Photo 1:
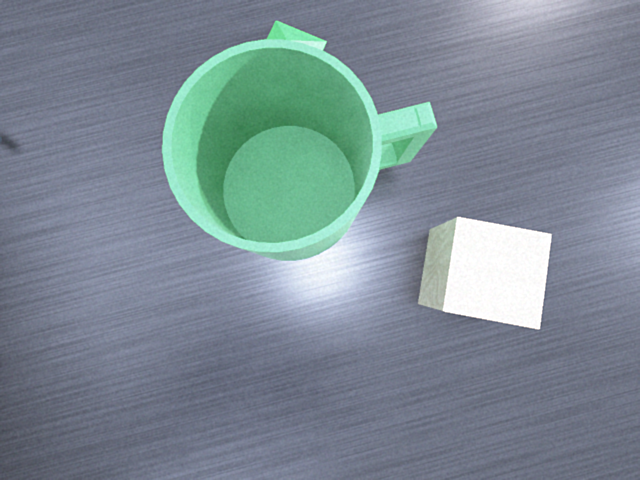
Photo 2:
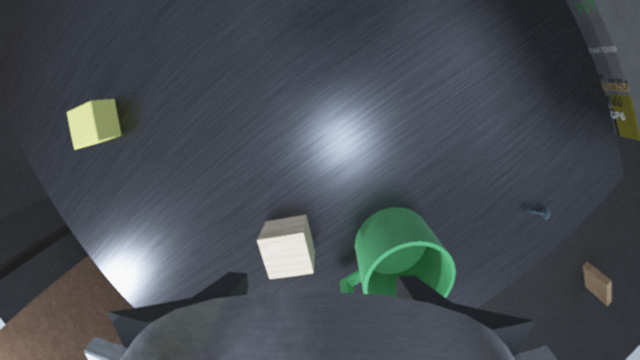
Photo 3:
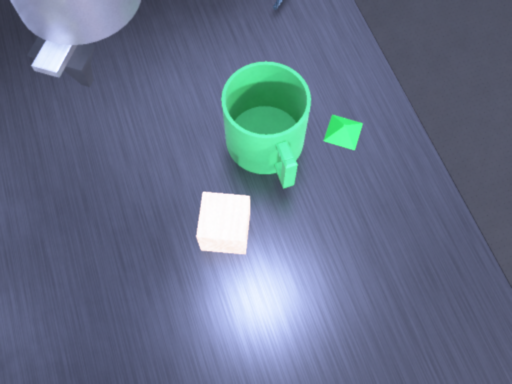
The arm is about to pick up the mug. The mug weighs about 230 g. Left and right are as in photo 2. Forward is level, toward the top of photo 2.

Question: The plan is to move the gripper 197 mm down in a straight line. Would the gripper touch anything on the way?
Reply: No
